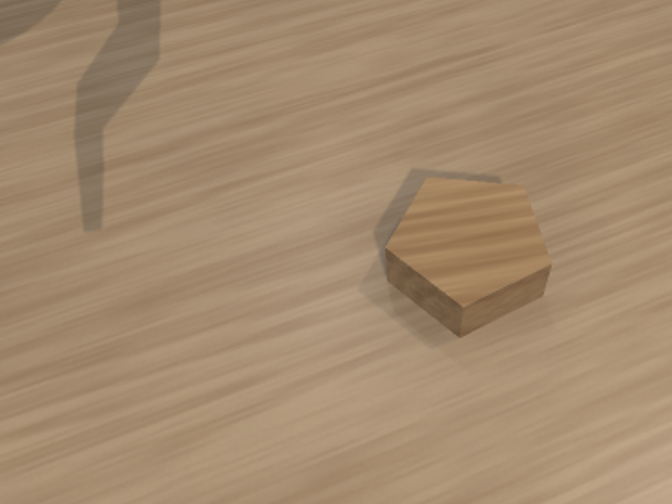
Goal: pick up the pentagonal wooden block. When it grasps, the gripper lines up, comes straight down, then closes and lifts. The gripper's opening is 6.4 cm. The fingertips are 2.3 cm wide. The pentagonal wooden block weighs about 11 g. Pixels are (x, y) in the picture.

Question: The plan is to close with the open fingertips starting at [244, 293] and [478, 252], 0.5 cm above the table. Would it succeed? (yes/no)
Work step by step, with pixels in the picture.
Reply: Way in: a finger hits the pentagonal wooden block at [507, 261].
Answer: no
